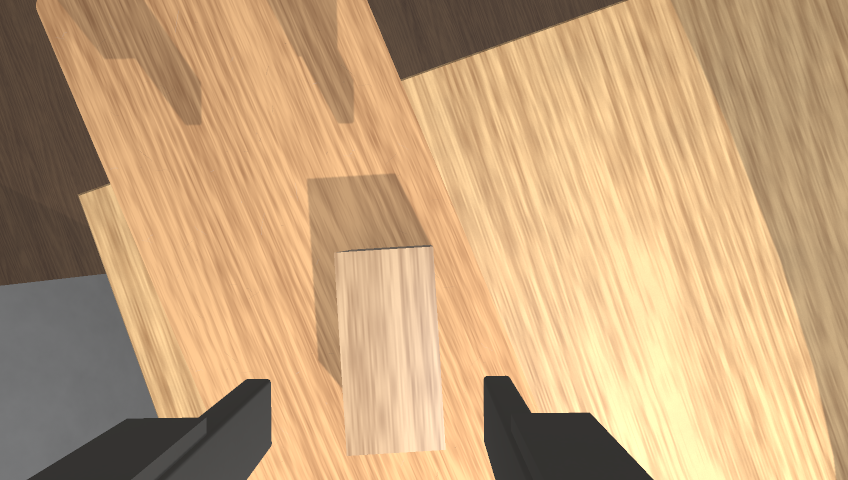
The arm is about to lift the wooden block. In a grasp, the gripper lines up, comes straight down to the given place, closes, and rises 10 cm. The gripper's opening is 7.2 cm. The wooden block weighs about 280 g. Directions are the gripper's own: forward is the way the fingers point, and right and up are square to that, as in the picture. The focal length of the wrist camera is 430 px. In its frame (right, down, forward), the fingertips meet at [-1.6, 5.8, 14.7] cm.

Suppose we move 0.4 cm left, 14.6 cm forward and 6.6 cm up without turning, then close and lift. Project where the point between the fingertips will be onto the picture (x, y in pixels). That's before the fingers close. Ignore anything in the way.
[393, 226]

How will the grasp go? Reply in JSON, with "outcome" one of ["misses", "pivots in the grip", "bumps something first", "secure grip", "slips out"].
{"outcome": "slips out"}

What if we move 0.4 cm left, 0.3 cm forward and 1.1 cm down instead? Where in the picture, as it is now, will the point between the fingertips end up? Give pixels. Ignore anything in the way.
[369, 436]

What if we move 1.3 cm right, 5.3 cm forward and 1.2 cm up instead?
[417, 337]
